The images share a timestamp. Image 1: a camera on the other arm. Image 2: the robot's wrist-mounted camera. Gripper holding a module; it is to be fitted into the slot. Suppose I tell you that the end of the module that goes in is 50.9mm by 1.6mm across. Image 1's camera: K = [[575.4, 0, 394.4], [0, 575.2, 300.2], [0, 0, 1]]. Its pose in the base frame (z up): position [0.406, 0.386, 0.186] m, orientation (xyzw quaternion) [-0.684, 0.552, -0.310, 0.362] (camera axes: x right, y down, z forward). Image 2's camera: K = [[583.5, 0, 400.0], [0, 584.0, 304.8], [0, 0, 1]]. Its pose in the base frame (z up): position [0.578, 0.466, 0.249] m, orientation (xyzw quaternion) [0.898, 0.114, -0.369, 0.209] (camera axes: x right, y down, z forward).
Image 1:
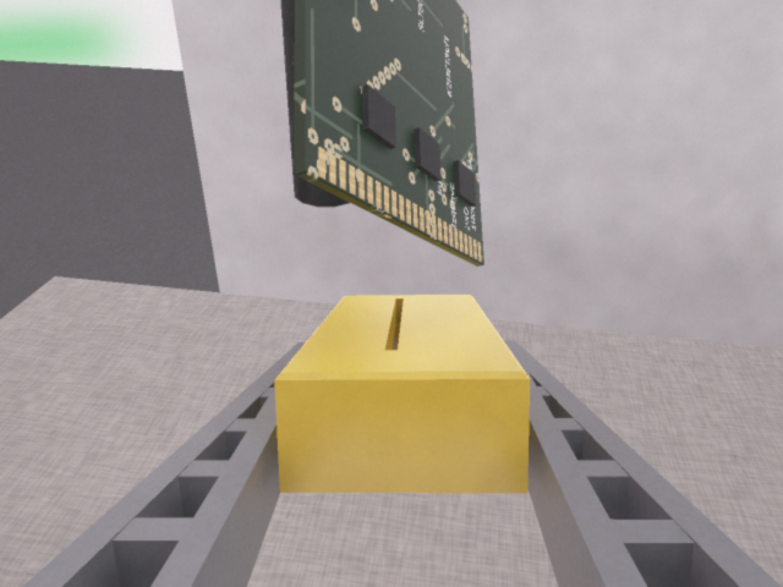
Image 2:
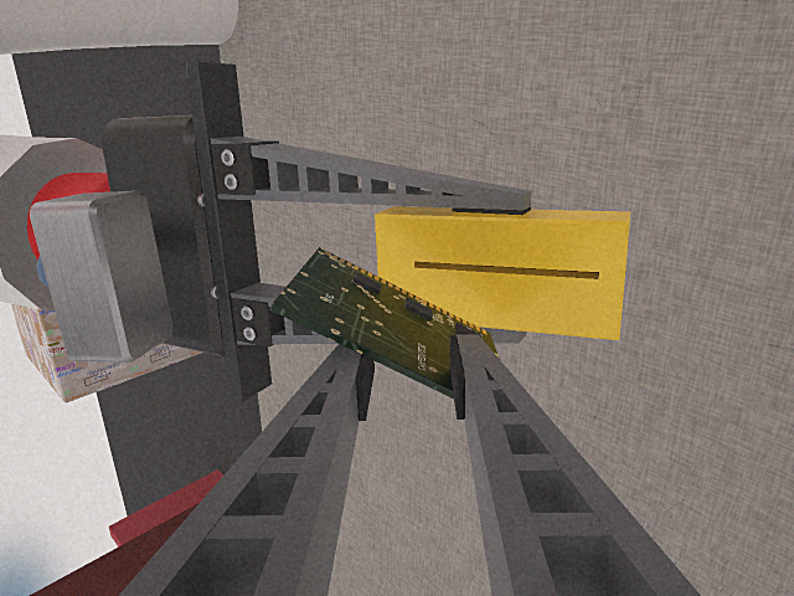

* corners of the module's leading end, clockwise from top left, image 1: [297, 177], [308, 174], [483, 265], [475, 266]

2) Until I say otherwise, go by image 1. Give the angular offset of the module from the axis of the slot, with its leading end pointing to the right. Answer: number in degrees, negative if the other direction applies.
1.3
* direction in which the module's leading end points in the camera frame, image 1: [0.03, 0.98, -0.19]
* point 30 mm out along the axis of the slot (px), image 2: [474, 302]
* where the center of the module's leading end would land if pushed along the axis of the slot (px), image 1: [414, 344]
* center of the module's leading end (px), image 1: [413, 231]
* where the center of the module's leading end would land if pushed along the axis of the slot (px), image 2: [425, 276]
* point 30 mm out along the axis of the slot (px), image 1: [394, 156]
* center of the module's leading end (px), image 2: [404, 293]

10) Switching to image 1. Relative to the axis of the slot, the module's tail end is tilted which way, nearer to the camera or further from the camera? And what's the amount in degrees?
19.8° further
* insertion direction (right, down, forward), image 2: [0.36, -0.30, 0.88]
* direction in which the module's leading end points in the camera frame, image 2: [0.03, -0.29, 0.96]
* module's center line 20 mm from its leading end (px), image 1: [408, 107]

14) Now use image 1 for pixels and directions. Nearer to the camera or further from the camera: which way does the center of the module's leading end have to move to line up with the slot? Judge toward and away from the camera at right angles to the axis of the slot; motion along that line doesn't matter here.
further

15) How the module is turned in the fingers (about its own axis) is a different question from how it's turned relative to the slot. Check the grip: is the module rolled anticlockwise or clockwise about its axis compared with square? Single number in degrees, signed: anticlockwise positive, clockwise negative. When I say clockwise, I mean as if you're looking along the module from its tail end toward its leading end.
-28.8
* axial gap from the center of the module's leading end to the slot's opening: 17.1 mm
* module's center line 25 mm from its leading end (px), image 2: [402, 322]
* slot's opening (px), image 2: [501, 269]
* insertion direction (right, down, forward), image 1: [0.02, 0.99, 0.15]
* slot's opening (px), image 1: [396, 318]

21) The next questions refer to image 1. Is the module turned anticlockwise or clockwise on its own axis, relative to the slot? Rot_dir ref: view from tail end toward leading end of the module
clockwise
